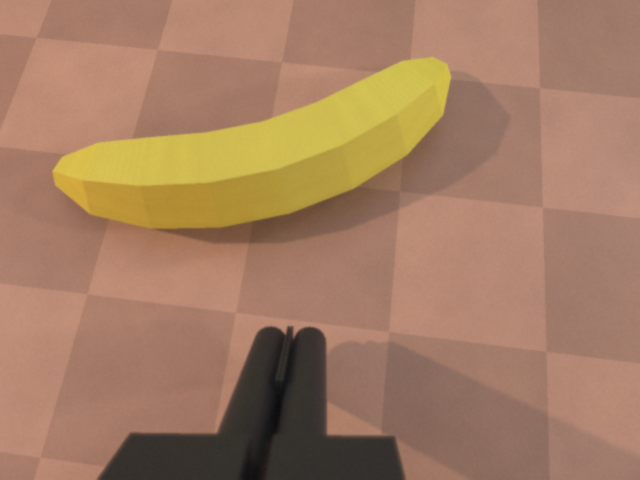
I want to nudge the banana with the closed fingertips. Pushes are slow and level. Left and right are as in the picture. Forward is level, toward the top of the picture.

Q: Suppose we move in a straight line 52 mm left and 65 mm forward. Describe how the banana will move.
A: It slides, and turns clockwise by about 25° (seen from above).
